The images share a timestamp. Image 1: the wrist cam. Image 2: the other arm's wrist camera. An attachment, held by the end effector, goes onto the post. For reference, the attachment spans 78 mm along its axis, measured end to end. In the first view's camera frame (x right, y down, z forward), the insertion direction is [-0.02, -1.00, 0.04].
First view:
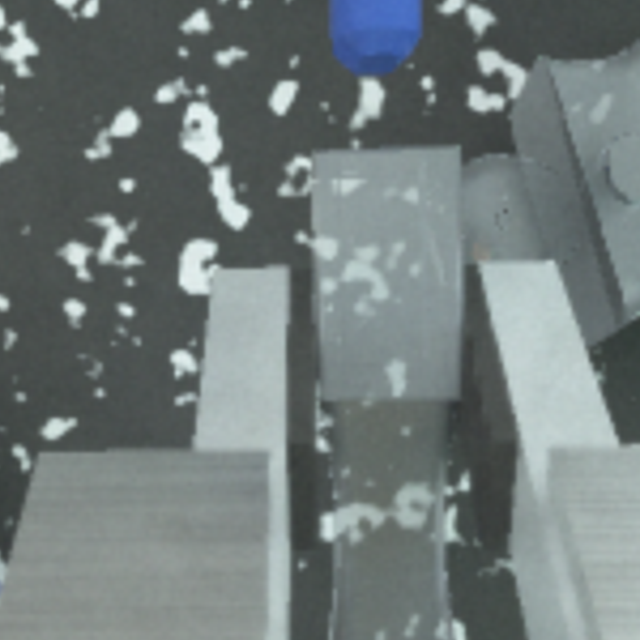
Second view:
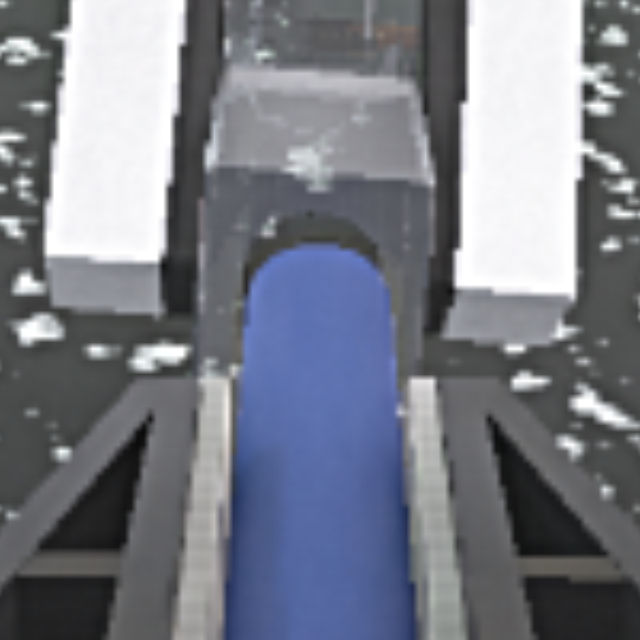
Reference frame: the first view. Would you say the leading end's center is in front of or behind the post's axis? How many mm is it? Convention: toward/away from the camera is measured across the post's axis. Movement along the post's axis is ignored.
2 mm behind
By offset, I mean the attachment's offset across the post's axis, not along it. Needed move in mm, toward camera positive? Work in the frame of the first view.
2 mm
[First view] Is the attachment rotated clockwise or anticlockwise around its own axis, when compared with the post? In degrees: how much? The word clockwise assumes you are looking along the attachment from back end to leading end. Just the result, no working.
5° anticlockwise
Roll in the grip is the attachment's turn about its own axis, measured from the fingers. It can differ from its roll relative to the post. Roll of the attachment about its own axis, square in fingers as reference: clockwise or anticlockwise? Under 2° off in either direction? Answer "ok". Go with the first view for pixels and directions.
ok
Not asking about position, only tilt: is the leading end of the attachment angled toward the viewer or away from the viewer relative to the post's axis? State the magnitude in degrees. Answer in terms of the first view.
0°
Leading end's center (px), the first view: [380, 164]
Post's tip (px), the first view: [375, 65]
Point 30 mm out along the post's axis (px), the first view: [382, 383]
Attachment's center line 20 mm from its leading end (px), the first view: [385, 374]
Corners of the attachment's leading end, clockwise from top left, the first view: [311, 149], [461, 145], [441, 176], [311, 180]
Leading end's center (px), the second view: [309, 314]
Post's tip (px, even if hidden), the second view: [318, 340]
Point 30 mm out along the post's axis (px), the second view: [318, 181]
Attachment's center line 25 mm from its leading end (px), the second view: [310, 188]
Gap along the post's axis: 9 mm
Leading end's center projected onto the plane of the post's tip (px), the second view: [309, 370]
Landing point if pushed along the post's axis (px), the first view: [378, 69]
